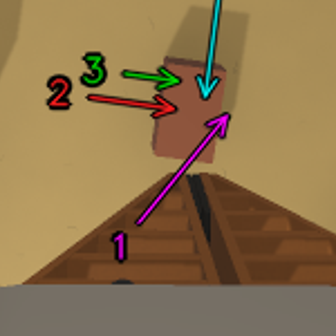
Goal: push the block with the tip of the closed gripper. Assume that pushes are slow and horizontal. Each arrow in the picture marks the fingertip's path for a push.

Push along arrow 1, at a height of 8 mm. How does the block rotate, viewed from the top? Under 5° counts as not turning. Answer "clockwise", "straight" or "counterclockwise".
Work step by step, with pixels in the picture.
The push goes from (138, 222) to (226, 116).
In the picture, it goes mostly up.
The center of mass is at (188, 108).
The push's line passes right of the center of mass.
Pushing up, right of the center of mass, turns it counterclockwise.
Answer: counterclockwise
